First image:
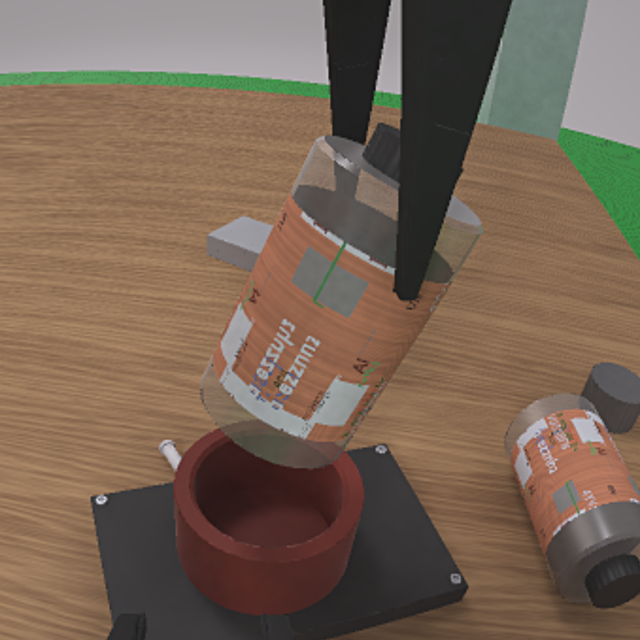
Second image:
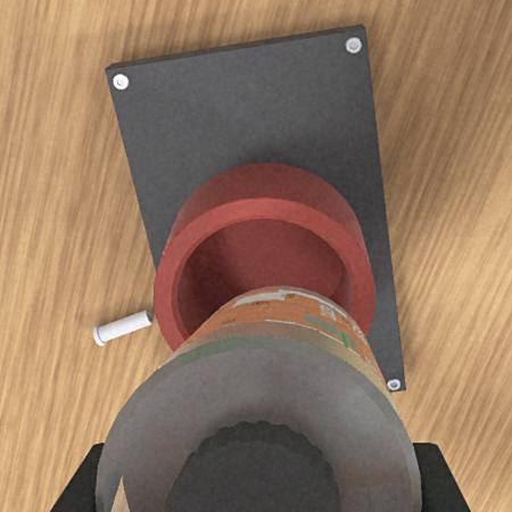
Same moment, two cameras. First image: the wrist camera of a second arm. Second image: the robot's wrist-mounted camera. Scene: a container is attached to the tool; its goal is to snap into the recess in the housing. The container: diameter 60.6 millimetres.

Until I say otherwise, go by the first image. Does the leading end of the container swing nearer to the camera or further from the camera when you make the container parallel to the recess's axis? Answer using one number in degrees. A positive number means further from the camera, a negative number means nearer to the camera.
7

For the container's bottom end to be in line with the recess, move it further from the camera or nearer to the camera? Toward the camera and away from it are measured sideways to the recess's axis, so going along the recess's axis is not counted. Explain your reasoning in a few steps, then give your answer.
The first image: leading end at x=271, y=415, recess at x=269, y=483
The second image: leading end at x=281, y=378, recess at x=264, y=302
Let g be the gap along the axis, d the offset away from the first image's camera, and s the offset to the right in the first image
s ≈ -2.0 mm
In the first image it looks 26.0 mm out along the axis: 0.68 g + 0.74 d = 26.0
In the second image it looks 6.6 mm across the axis (right is positive): -0.99 d + 0.16 s = 6.6
Solving: g = 45.8 mm, d = -7.0 mm
So: further

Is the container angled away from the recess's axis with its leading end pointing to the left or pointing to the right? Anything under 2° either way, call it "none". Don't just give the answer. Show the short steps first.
Leading end at x=271, y=415
50 mm back along its center line: x=331, y=308
If it were straight, that would be at x=281, y=304
The difference has a component of 50.5 px to the right
At about 2.93 px/mm, that's 50.5 / 2.93 = 17.2 mm
Its back end leans asin(17.2 / 50) = 20° that way, so its leading end points to the left
So: left
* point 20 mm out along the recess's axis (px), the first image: x=273, y=451
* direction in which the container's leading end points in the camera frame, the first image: [-0.38, 0.72, 0.58]
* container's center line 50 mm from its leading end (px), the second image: x=272, y=422
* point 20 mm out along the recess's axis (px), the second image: x=263, y=328
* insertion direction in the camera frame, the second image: [-0.02, -0.39, 0.92]
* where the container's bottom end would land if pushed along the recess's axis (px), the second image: x=281, y=310
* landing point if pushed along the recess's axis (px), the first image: x=263, y=494

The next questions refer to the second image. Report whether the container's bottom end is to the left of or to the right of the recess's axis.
right

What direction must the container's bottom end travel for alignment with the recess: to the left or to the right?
left
